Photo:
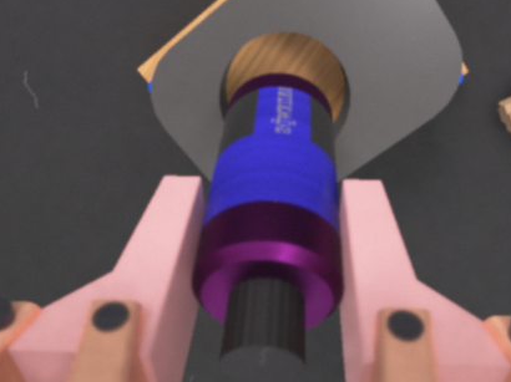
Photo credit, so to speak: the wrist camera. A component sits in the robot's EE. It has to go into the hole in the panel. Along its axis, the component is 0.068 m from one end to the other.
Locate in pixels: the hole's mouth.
[284, 101]
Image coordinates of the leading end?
[279, 115]
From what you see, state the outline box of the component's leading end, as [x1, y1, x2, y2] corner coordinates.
[235, 75, 324, 150]
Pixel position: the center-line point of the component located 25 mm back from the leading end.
[275, 181]
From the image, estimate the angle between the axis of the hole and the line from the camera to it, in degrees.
11
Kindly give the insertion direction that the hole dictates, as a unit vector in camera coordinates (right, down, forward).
[0.02, -0.39, 0.92]
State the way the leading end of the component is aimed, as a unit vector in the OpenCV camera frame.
[0.04, -0.70, 0.71]
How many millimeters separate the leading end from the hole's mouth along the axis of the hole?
Unclear from nearly end-on: about 5 to 19 mm. A side view would help.
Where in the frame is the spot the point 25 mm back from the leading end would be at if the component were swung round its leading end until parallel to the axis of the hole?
[277, 142]
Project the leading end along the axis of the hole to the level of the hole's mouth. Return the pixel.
[280, 108]
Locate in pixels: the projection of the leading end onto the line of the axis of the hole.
[284, 107]
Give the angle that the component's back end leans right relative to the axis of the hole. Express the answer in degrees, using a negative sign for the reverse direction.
-1
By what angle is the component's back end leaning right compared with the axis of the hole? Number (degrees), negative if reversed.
-1
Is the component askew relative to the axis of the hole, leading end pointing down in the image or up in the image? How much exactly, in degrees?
22 degrees up
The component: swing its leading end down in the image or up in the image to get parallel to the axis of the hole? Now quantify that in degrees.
22 degrees down
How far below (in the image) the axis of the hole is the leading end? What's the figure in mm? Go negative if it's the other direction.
2.1
